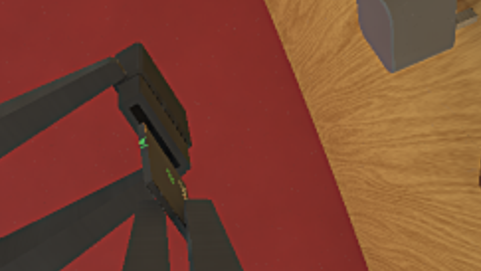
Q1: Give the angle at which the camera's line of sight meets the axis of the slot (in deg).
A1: 28.5
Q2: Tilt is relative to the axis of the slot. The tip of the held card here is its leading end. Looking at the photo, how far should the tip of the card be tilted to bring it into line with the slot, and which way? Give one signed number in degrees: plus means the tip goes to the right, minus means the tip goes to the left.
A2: 2.1°
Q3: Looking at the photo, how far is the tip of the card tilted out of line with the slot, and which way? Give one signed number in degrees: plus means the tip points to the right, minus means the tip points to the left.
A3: -2.1°
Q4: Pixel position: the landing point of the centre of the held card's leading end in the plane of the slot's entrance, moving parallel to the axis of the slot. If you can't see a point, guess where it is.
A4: [160, 141]
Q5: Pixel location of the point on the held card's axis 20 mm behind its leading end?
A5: [168, 191]
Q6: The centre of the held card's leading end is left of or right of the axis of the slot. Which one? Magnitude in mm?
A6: 1.3 mm right
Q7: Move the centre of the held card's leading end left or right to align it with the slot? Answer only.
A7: left
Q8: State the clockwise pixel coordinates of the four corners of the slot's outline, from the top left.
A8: [128, 108], [138, 103], [181, 166], [172, 171]
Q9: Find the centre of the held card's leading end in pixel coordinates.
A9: [161, 155]
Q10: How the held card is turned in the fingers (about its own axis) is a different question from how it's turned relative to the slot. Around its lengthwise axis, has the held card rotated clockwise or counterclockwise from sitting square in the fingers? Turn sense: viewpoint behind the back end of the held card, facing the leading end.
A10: counterclockwise
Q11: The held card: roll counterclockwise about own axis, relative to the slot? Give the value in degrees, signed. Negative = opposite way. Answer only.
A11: -0.5
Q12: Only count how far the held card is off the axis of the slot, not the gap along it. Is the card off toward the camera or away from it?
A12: away
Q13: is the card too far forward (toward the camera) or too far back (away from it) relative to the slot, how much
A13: too far back, 1.4 mm
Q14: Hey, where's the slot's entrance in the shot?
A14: [155, 138]
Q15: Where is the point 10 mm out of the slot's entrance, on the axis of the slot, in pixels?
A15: [157, 154]
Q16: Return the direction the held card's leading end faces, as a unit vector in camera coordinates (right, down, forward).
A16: [-0.09, -0.33, 0.94]
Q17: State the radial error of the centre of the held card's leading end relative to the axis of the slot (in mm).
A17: 2.0
